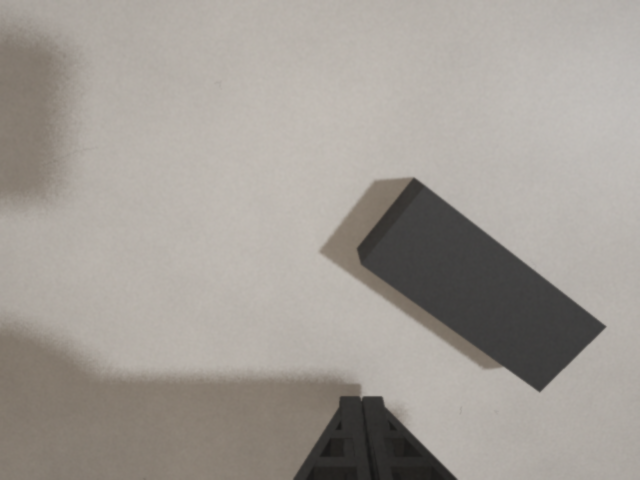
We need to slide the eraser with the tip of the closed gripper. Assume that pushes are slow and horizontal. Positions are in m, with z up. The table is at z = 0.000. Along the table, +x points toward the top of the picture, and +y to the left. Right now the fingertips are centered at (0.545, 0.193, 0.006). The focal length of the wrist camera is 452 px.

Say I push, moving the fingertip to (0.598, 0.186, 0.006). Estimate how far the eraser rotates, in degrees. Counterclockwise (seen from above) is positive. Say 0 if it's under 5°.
-36
